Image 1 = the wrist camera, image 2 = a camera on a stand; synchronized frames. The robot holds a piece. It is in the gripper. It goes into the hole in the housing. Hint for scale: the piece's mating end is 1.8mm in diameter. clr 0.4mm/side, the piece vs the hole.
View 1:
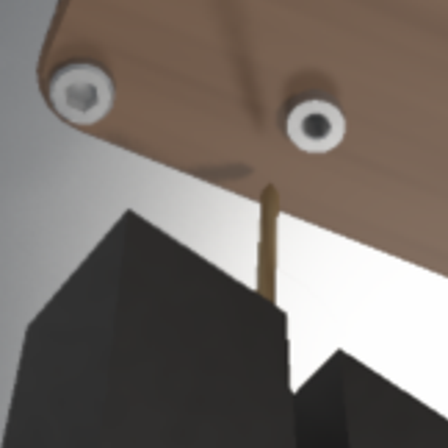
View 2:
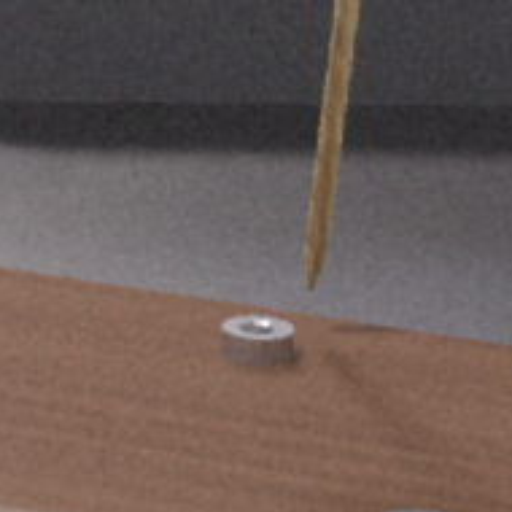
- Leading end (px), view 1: x=270, y=183
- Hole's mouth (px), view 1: x=315, y=126
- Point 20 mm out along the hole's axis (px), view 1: x=326, y=247
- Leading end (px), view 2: x=310, y=290
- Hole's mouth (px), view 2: x=258, y=327
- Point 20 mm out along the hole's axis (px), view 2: x=276, y=77
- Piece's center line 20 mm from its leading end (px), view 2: x=341, y=53
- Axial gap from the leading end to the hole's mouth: 1.3 mm
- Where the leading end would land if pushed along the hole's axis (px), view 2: x=309, y=306
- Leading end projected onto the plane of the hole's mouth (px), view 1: x=270, y=176

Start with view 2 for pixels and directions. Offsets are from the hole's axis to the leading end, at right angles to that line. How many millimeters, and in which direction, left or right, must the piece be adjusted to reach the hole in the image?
3.9 mm, left

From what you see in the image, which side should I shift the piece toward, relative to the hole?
The left

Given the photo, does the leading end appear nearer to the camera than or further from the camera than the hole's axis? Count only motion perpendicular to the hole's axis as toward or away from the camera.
Further

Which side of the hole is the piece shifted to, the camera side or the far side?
The far side, 6.1 mm.

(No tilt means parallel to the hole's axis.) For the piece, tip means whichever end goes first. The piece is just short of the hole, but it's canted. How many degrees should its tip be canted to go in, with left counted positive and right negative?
-2.5°

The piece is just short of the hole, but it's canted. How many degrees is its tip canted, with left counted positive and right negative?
+2.5°

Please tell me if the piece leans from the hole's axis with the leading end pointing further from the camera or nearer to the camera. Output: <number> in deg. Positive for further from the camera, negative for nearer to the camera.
6.8
